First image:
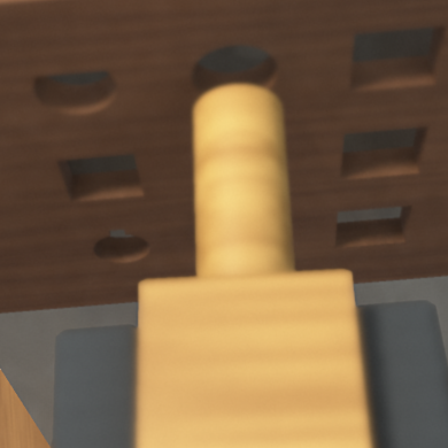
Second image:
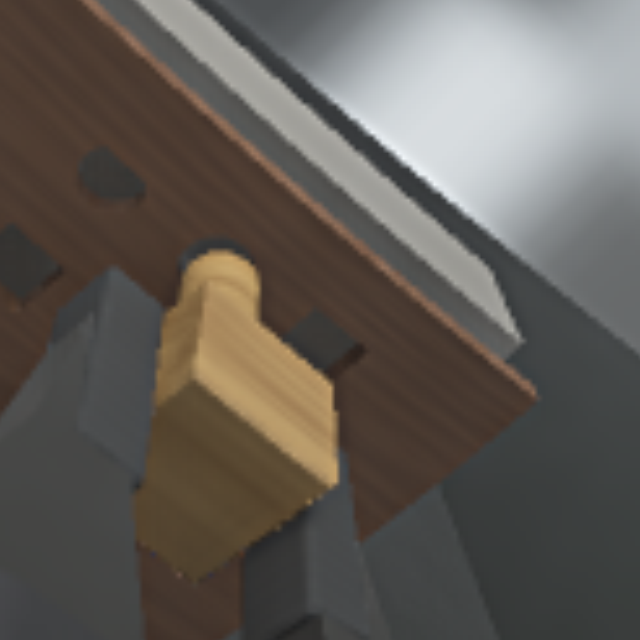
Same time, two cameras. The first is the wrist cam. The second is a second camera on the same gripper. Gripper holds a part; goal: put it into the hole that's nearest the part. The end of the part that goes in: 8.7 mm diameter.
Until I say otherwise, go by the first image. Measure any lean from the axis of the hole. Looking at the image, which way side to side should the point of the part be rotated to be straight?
Left
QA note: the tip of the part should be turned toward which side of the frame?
Left
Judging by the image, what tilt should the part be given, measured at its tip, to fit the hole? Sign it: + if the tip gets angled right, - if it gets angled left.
-2°
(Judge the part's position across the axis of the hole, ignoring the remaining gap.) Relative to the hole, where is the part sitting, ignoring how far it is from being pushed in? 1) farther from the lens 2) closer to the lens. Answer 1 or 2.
2
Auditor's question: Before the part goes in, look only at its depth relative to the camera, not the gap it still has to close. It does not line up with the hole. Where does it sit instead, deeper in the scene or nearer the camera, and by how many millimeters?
Nearer the camera, 0.8 mm
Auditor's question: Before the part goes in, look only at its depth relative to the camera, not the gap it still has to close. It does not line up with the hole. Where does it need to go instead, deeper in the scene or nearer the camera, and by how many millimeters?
Deeper in the scene, 0.8 mm
